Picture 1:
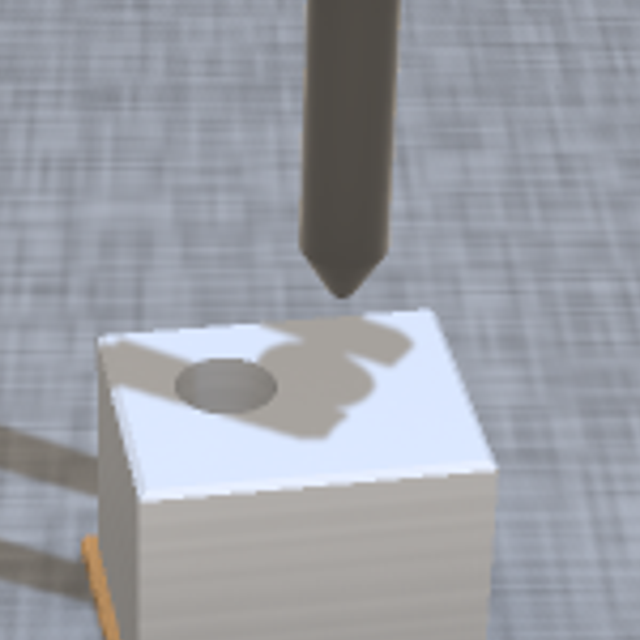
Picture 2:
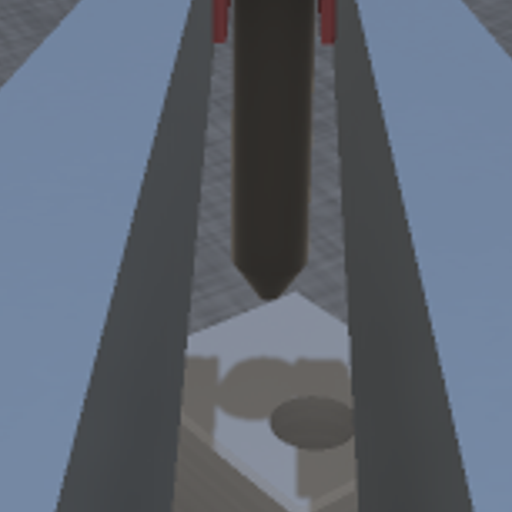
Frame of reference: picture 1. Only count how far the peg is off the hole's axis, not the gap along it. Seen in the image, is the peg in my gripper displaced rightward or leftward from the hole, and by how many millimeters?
Rightward, 11 mm
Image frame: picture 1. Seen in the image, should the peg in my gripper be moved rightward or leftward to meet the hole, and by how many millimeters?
Leftward, 11 mm
